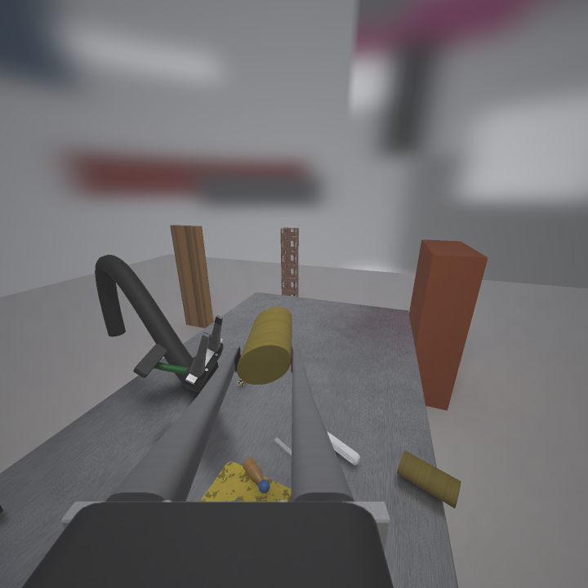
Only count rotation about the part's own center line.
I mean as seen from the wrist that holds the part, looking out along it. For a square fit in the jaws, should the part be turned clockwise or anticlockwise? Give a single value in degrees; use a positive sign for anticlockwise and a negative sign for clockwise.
-26.4

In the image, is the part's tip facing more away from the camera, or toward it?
Away
